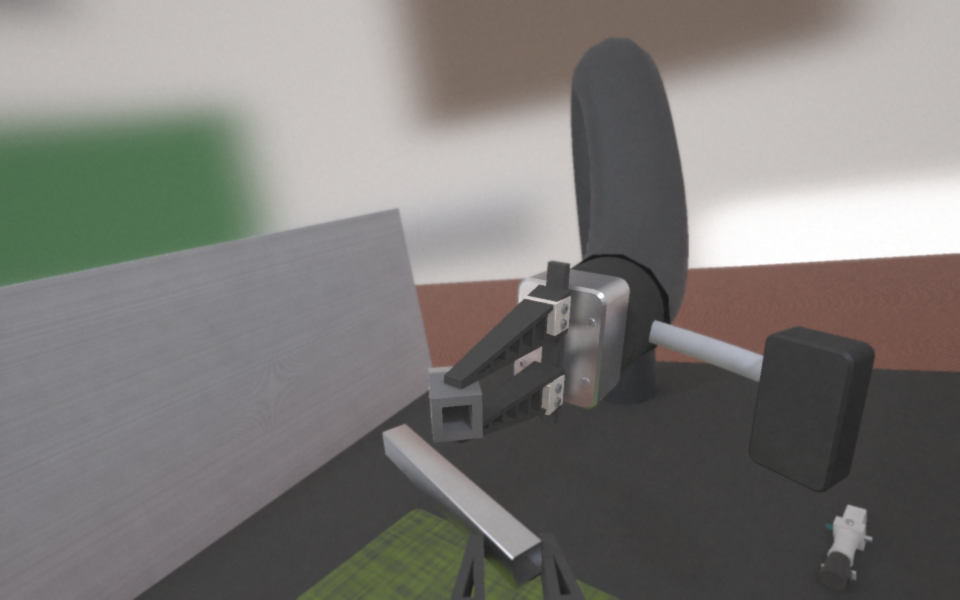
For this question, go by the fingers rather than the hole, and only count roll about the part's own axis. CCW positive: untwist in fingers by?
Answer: -5°
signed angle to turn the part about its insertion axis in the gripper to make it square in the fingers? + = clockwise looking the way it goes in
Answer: +5°
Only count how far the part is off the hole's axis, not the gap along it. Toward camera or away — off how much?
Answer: 4.6 mm away from the camera.
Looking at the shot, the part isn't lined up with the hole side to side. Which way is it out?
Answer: Left
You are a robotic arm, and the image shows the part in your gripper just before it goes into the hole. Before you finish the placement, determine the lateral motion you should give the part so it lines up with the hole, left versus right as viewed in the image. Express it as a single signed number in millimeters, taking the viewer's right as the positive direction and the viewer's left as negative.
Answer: +24.6 mm
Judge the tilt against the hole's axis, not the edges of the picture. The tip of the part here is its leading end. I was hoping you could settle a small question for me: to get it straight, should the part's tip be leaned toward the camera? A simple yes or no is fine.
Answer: Yes
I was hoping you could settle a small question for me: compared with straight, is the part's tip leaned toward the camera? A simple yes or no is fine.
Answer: No
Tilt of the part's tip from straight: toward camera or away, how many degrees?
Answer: Away, 7°
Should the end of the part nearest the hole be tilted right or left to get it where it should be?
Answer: right
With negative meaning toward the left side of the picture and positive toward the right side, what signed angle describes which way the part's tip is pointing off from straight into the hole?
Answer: -25°
